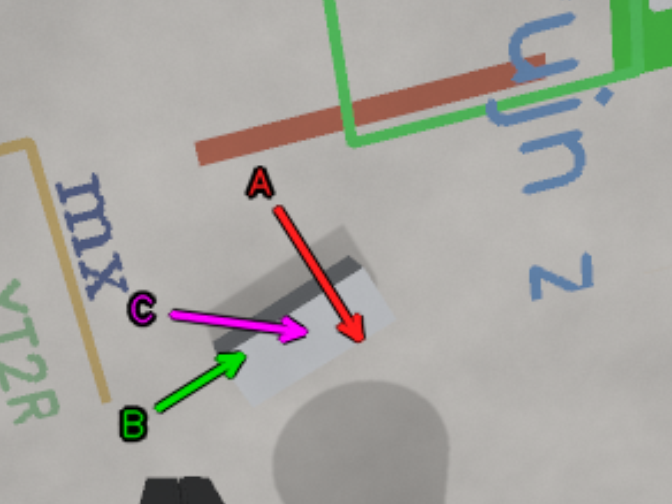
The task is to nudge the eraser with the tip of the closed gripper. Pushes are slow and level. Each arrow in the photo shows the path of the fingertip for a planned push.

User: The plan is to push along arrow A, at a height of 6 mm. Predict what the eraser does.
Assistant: It slides, and turns clockwise by about 50° (seen from above).
